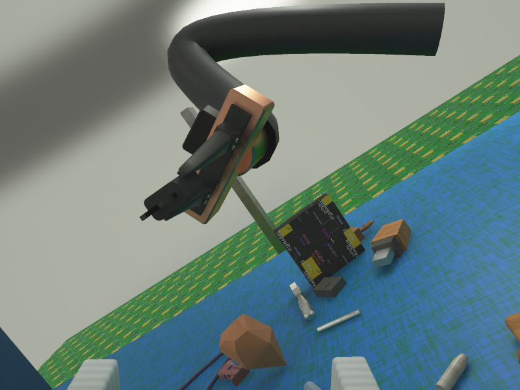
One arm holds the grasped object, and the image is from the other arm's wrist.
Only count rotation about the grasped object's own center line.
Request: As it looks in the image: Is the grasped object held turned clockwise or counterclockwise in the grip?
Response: Clockwise
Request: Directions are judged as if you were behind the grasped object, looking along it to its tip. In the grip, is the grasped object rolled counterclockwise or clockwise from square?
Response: Counterclockwise
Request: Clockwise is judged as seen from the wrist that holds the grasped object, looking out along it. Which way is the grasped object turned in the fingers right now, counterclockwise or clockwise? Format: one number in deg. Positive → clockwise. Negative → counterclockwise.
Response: -26
